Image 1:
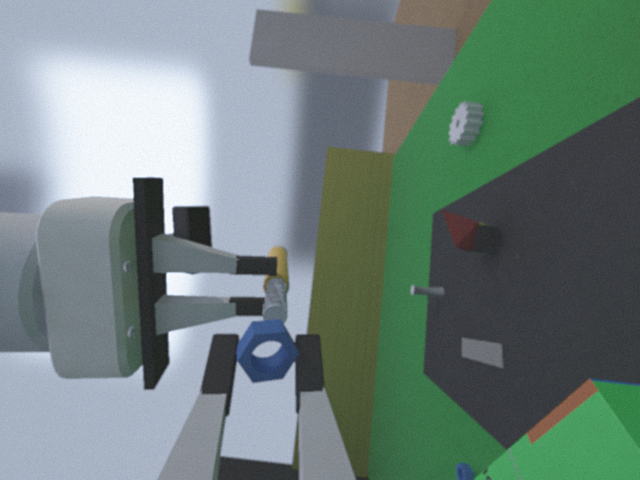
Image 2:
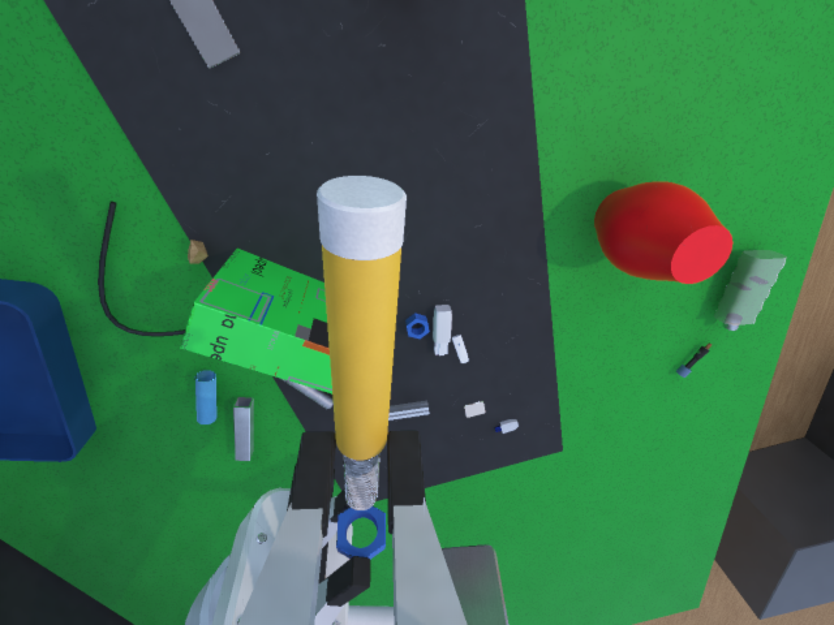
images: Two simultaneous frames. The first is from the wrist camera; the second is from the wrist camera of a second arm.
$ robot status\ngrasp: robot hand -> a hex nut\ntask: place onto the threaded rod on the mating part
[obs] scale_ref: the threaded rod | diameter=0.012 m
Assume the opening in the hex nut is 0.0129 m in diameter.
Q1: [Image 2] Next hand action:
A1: Swing the hex nut's rear end 10.1° nearer to the camera, pivoting on its leading end. Move the hex nut 3.2 mm further from the camera. Then guide it straight on.

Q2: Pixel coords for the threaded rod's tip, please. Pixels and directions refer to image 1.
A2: (275, 316)

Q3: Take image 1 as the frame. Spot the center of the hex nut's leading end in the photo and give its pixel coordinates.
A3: (265, 342)

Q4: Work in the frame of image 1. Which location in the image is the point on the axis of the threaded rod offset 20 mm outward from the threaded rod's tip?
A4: (274, 339)

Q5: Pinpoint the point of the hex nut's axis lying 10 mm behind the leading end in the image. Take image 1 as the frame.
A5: (269, 357)

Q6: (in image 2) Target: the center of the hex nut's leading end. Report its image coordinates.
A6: (361, 529)

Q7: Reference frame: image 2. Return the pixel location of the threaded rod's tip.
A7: (361, 495)

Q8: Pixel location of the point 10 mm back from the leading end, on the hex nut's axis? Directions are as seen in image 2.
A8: (361, 534)

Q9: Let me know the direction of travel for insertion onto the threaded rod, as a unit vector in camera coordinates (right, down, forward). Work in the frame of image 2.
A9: [0.09, -0.77, -0.63]

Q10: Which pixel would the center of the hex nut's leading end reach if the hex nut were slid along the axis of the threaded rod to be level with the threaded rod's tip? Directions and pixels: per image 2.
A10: (361, 503)

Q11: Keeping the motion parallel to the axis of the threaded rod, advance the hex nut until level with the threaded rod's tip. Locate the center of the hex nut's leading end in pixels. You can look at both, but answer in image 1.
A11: (268, 316)

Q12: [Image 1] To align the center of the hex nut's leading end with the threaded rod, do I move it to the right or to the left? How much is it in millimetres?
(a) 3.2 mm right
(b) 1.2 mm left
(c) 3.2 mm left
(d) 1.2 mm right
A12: a

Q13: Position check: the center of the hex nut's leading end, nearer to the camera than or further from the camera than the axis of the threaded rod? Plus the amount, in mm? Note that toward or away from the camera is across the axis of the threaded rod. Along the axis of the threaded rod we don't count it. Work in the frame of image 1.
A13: nearer, 0.1 mm
